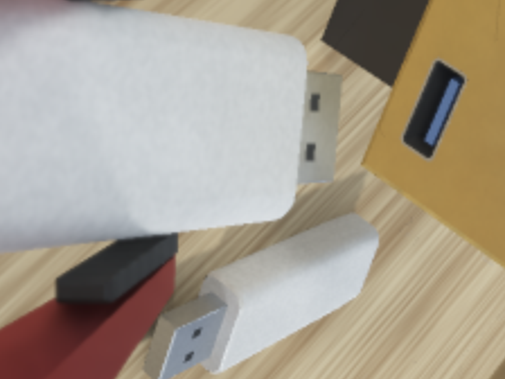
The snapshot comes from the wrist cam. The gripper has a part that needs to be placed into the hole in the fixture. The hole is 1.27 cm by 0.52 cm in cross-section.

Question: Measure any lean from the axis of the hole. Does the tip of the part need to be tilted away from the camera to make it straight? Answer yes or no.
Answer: no
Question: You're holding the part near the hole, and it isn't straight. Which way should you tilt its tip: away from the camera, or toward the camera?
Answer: toward
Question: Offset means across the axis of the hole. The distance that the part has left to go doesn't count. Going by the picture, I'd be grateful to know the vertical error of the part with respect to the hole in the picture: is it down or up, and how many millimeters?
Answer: Up, 0.9 mm
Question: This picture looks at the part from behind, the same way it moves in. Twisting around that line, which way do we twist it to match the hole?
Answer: Clockwise.
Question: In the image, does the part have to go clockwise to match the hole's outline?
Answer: Yes.
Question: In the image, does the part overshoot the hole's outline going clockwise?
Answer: No.
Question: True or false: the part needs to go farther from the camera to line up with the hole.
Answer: True
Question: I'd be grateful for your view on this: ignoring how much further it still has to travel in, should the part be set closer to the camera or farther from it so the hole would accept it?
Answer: farther
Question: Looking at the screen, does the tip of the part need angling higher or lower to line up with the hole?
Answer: Higher
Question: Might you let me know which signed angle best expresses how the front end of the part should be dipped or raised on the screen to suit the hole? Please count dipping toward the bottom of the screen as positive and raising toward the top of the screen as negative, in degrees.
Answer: -7°
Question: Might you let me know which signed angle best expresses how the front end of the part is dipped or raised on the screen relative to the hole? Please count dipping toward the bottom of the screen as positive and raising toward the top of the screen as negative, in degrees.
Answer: +7°
